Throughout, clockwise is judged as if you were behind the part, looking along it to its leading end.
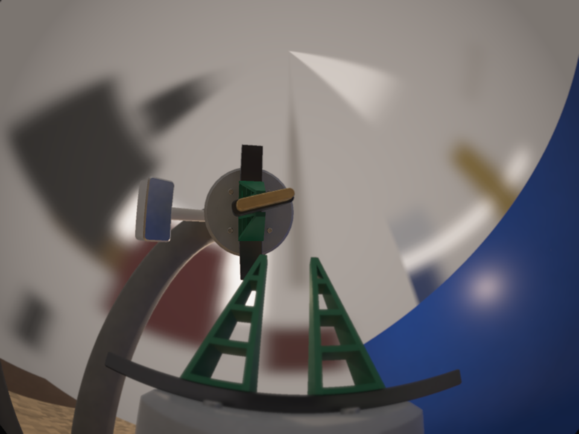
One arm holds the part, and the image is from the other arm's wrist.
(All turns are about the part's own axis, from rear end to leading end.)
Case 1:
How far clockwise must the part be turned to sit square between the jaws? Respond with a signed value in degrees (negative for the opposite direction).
-14.5
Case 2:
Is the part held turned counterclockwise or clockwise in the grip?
Clockwise
